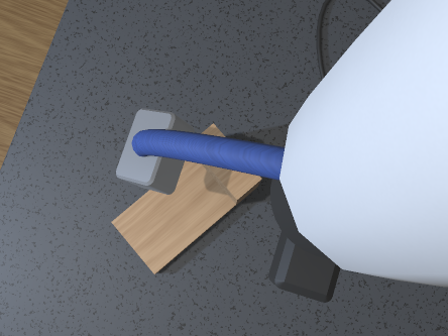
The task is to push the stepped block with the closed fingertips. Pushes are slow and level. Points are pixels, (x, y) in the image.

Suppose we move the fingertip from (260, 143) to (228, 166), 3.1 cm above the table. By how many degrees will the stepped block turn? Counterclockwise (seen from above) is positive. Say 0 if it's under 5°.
0
